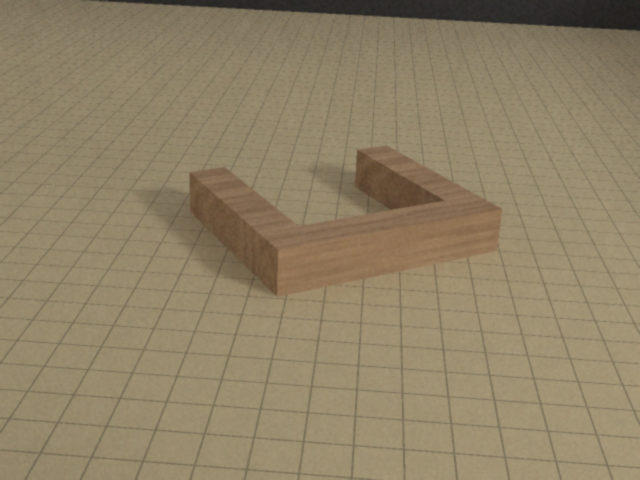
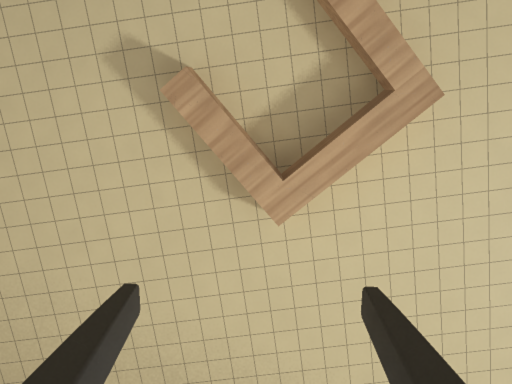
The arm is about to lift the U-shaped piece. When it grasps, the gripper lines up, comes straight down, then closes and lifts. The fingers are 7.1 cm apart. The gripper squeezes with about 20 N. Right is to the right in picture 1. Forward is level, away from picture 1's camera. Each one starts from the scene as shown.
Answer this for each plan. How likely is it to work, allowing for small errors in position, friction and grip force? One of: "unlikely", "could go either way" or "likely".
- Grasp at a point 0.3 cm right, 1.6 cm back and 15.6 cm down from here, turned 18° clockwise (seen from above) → unlikely
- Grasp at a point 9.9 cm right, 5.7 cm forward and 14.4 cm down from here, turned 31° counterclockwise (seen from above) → could go either way
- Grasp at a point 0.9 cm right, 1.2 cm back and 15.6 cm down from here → unlikely
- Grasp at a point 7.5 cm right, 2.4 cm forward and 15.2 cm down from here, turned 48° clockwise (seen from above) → likely
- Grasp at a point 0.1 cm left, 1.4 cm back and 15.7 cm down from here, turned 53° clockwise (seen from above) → unlikely
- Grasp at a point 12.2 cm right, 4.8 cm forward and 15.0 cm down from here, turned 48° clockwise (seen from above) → unlikely
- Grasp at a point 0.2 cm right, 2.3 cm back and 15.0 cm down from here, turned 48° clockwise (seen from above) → unlikely
